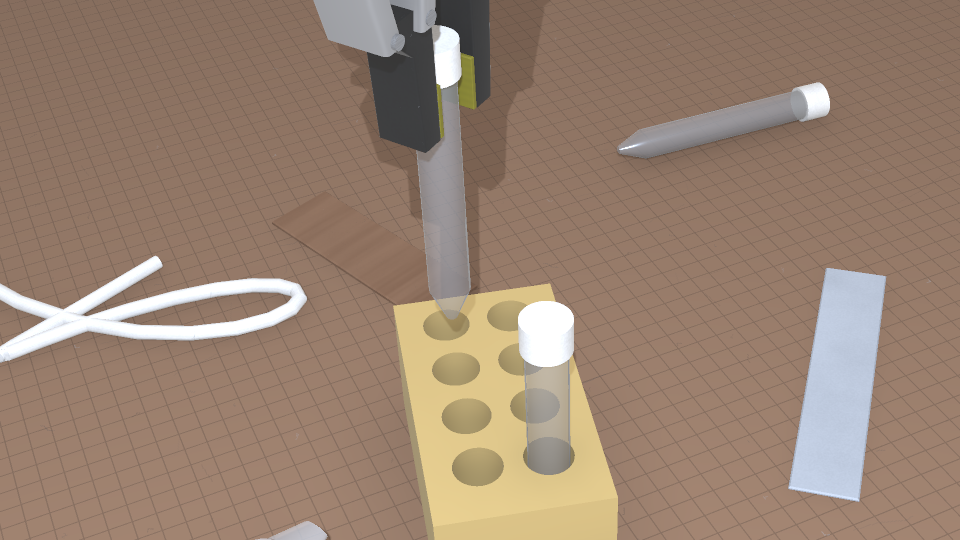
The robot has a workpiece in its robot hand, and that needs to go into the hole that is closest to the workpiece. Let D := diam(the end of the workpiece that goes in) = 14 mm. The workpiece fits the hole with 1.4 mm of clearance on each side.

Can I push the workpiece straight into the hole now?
Yes. It's lined up and straight, so slide it straight in.
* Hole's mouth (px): [456, 368]
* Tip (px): [452, 316]
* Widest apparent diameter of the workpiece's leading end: 10 px
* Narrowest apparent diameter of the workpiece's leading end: 7 px
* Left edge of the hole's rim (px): [432, 370]
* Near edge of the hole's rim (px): [457, 385]
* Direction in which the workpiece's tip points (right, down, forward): [0.05, 0.77, 0.64]
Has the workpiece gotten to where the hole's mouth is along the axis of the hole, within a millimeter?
No
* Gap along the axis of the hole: 24.6 mm
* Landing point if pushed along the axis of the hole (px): [456, 368]
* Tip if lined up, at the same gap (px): [452, 316]
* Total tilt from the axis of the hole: 0°
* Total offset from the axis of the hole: 0.0 mm
